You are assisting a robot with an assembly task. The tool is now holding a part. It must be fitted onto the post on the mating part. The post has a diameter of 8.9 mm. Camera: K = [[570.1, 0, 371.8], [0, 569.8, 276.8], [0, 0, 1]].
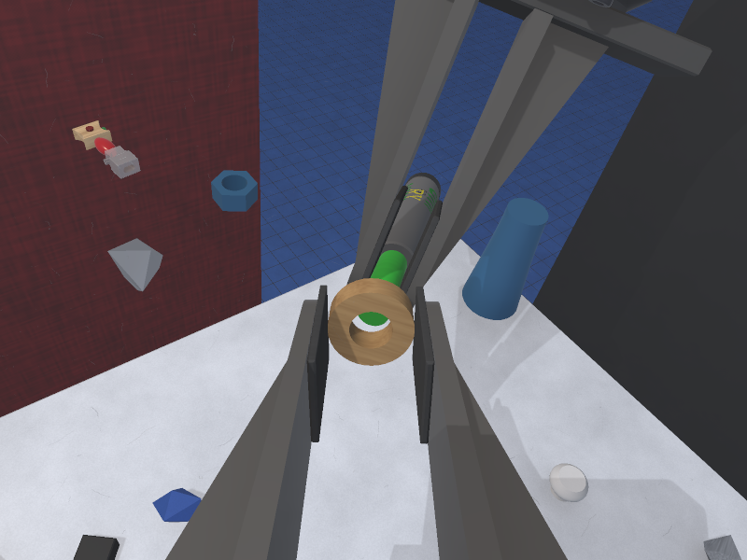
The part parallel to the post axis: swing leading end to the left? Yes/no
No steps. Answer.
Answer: no
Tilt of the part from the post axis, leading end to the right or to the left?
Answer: left
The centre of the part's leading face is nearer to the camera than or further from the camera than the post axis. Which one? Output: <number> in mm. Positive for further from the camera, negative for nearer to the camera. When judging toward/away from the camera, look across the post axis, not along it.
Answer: -0.5
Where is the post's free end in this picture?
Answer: [373, 311]
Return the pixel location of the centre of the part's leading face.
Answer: [371, 314]
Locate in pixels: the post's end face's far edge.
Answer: [367, 324]
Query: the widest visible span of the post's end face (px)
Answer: 34 px
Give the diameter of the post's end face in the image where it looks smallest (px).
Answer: 28 px
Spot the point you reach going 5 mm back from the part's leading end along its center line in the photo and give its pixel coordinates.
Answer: [371, 324]
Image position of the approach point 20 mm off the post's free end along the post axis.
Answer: [355, 355]
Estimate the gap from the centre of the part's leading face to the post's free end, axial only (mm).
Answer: 2.2 mm
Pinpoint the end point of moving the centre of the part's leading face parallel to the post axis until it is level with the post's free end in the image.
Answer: [373, 309]
